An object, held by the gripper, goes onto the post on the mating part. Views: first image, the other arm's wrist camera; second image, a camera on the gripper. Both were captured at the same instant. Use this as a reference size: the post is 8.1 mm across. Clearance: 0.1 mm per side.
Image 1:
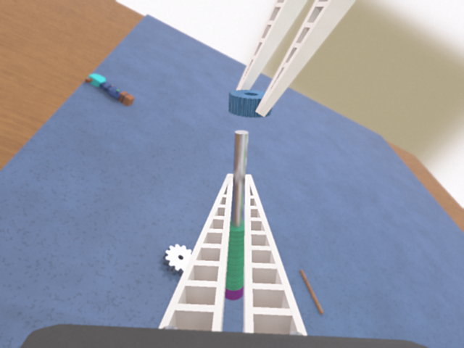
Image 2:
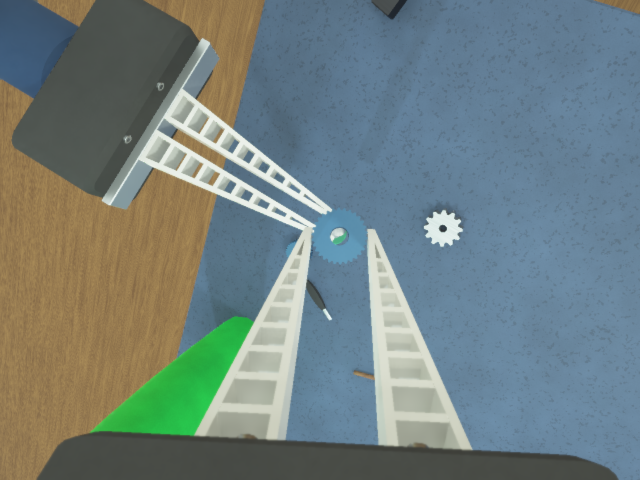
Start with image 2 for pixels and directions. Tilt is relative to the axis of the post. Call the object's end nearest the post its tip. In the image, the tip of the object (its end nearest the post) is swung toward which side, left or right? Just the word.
right
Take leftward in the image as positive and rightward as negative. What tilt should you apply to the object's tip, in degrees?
2°
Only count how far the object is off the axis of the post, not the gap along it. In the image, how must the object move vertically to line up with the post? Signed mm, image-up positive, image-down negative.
+4.7 mm
